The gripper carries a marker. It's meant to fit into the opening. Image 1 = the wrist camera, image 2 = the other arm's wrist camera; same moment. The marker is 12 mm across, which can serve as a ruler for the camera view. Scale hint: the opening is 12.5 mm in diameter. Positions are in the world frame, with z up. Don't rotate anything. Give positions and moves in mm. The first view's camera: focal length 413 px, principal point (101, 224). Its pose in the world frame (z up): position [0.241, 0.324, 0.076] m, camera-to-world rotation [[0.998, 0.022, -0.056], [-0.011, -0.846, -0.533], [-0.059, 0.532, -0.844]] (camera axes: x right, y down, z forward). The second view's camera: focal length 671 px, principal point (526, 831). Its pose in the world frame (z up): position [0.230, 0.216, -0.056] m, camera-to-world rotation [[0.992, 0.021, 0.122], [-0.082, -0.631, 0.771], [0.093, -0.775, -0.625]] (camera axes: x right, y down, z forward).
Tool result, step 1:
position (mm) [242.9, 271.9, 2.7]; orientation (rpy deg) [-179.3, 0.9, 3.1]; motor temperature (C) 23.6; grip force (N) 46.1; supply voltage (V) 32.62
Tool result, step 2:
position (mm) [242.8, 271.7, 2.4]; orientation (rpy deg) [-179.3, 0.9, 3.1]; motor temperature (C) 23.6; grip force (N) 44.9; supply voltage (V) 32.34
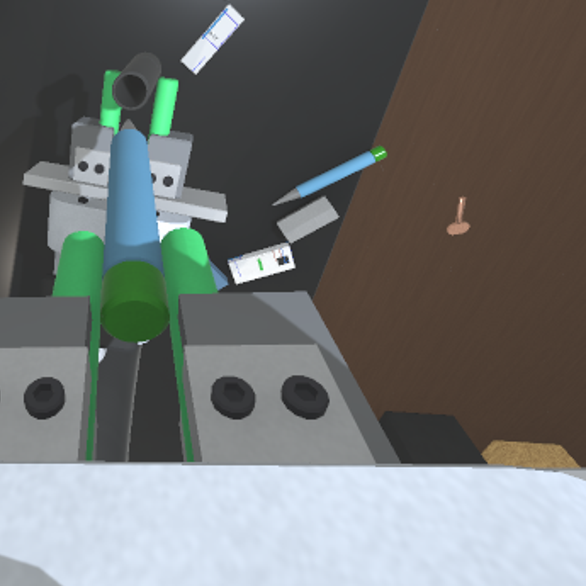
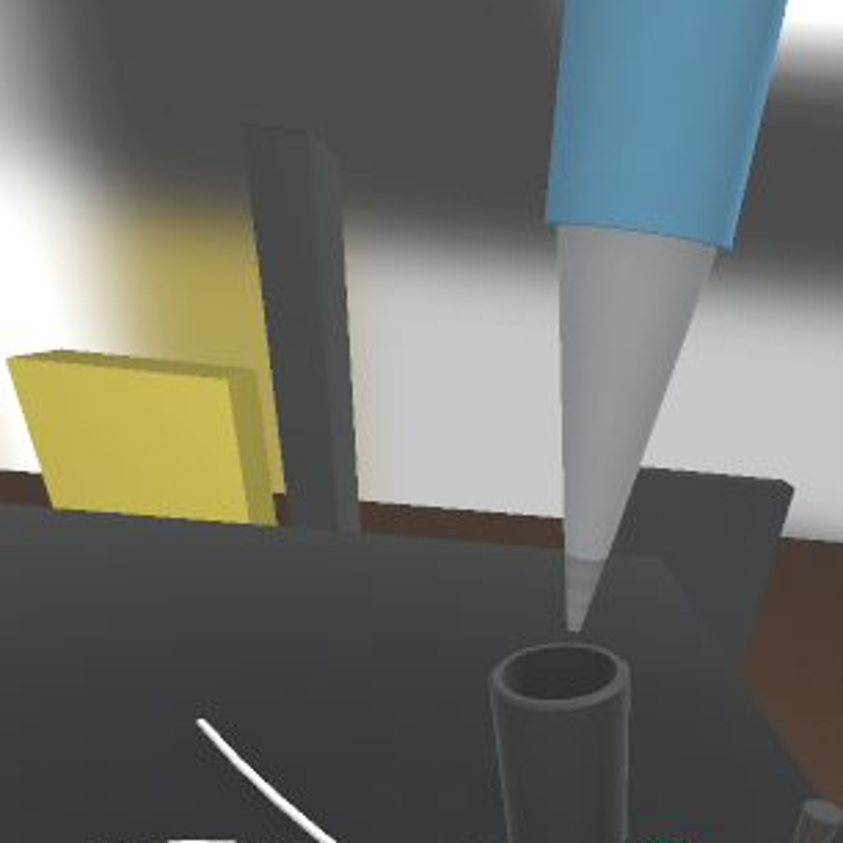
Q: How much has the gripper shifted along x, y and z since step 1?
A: [-0.1, -0.2, -0.3]
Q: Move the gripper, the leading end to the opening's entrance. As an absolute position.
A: [243.5, 280.3, -5.8]
